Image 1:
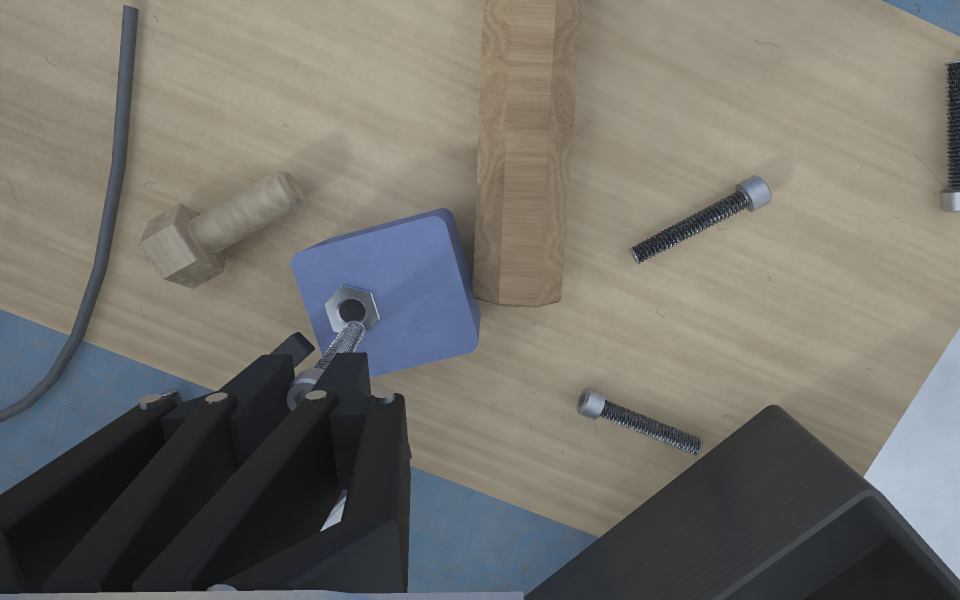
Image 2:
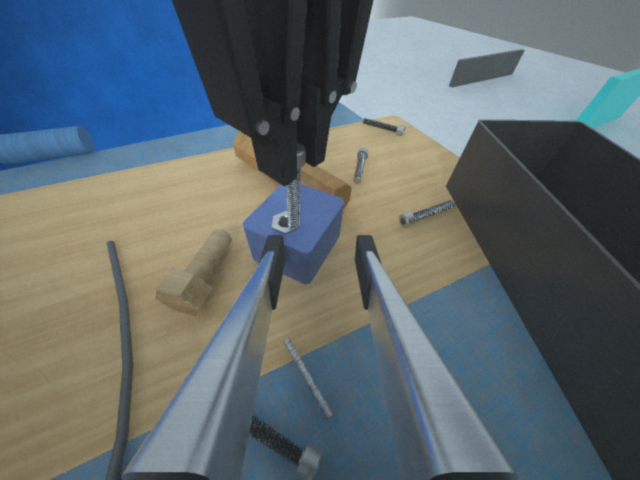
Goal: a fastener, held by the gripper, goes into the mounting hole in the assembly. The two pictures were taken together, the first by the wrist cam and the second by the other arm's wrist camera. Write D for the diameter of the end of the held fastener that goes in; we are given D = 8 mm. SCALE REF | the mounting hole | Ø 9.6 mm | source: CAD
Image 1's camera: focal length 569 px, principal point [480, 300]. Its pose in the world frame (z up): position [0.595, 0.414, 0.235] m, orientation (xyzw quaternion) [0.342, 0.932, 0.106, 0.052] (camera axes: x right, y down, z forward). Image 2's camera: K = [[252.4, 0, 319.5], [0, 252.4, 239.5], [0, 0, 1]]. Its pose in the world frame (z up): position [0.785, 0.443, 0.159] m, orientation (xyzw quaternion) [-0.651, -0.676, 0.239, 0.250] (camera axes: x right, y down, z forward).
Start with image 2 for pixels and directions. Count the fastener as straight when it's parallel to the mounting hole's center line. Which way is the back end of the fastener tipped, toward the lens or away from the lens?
Toward the lens
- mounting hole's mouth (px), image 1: [351, 312]
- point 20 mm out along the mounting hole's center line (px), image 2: [283, 197]
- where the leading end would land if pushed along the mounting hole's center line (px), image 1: [355, 330]
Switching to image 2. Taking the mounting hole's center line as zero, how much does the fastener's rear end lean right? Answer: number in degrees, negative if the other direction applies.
2
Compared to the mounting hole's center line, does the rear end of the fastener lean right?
yes
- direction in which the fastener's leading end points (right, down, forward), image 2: [-0.07, 0.62, 0.78]
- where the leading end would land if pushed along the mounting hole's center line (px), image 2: [293, 225]
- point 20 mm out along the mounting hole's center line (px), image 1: [336, 327]
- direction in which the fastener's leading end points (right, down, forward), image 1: [0.02, -0.29, 0.96]
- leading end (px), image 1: [355, 330]
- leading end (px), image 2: [293, 225]
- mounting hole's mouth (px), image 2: [285, 221]
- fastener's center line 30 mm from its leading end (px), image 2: [293, 189]
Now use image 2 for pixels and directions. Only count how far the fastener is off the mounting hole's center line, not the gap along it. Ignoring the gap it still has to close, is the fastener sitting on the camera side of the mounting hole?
Yes
